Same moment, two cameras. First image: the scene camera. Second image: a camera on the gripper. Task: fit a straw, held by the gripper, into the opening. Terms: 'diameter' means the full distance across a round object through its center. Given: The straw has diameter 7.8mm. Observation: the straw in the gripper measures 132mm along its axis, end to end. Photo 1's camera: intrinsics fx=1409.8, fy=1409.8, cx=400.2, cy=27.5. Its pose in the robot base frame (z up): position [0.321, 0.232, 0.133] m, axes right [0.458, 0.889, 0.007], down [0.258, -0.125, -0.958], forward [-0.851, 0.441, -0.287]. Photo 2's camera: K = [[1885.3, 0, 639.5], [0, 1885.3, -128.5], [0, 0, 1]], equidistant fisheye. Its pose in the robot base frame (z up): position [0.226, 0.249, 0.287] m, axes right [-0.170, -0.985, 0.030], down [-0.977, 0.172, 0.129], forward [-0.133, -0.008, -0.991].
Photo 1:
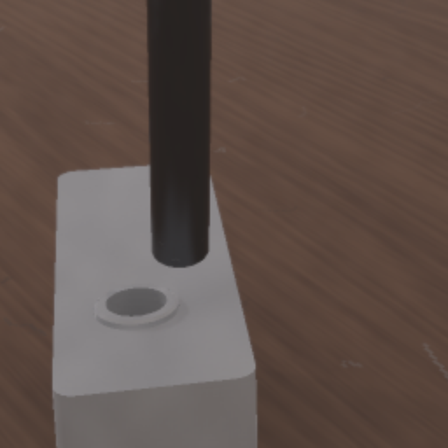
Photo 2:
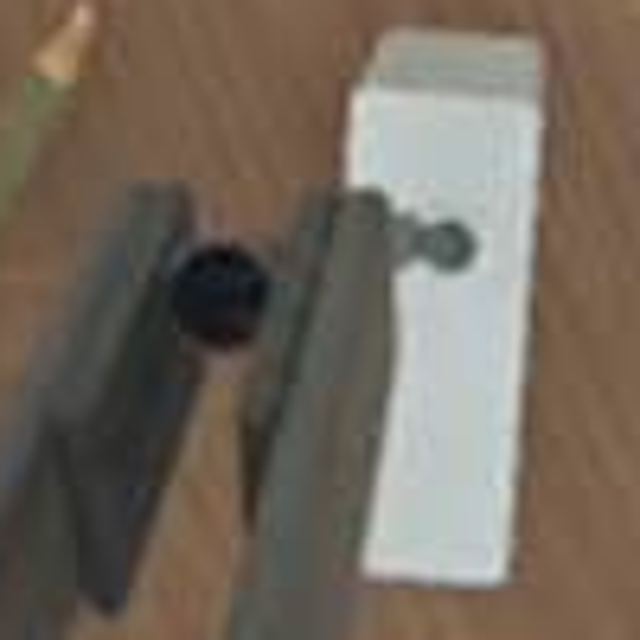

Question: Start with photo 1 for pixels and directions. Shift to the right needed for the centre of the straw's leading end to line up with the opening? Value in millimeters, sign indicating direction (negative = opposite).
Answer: -6.3
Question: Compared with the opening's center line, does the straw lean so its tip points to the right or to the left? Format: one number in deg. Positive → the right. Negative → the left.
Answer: -1
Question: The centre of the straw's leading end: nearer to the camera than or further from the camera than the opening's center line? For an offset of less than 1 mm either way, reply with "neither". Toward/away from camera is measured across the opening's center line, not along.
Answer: Nearer
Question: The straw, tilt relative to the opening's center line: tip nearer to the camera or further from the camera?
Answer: Further
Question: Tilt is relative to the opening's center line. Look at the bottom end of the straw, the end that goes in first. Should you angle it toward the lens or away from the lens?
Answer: toward
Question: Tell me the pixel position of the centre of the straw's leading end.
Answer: (180, 248)
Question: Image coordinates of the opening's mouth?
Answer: (136, 301)
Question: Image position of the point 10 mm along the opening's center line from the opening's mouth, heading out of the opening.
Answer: (132, 236)
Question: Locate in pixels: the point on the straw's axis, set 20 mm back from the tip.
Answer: (179, 131)
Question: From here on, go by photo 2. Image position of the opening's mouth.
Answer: (448, 246)
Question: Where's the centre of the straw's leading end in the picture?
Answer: (398, 238)
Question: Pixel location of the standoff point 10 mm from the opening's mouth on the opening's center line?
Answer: (442, 270)
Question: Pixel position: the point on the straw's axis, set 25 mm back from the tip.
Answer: (380, 244)
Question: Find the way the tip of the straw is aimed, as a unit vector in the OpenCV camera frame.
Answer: [-0.04, 0.17, 0.99]
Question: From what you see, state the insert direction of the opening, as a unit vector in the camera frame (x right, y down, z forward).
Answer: [-0.03, -0.13, 0.99]
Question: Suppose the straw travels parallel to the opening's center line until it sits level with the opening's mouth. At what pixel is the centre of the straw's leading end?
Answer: (404, 217)
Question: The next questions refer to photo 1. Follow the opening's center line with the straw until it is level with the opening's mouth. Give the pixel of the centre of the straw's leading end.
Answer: (182, 310)
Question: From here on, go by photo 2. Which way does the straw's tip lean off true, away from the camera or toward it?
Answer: Away
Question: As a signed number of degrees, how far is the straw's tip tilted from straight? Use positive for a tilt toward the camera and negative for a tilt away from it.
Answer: -17°
